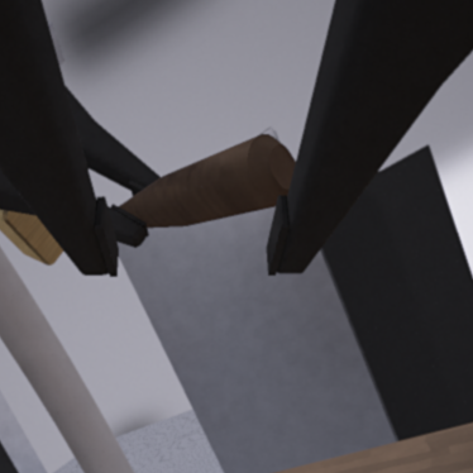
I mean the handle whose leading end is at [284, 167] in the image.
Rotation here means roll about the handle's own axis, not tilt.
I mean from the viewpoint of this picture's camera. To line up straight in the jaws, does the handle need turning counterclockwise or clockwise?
Clockwise
